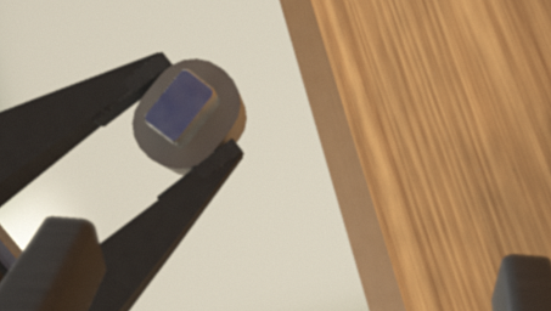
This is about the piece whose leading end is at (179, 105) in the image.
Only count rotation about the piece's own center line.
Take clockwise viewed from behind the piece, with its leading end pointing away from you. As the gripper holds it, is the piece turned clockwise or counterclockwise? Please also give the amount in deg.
clockwise, 13°
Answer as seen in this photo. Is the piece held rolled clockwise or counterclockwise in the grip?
counterclockwise
